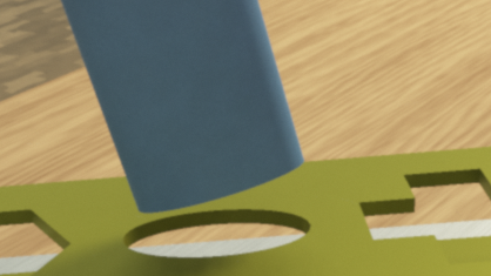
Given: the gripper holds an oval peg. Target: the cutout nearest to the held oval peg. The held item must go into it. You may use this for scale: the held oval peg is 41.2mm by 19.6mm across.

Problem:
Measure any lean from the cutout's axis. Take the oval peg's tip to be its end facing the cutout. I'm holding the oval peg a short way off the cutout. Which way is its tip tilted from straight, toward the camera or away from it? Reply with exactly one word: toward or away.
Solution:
toward

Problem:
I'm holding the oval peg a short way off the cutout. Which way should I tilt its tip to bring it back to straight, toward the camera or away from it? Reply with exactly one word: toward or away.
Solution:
away

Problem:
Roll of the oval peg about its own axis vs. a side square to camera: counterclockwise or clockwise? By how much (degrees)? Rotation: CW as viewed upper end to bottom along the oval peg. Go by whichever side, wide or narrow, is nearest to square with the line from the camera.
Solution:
clockwise, 8 degrees

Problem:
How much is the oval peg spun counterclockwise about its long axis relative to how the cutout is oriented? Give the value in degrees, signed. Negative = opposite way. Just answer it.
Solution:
-5

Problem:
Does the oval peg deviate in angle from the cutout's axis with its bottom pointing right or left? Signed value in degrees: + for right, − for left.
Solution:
14

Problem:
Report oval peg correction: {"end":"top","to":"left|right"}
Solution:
{"end":"top","to":"right"}
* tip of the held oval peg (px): (219, 185)
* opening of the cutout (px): (216, 232)
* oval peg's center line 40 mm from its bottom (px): (164, 19)
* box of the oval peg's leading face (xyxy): [139, 157, 302, 213]
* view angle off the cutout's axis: 63 degrees
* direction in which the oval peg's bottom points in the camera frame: [0.32, 0.86, 0.40]
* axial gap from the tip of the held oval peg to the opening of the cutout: 11.9 mm
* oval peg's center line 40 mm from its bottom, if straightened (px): (209, 14)
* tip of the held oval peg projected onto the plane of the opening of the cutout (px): (222, 230)
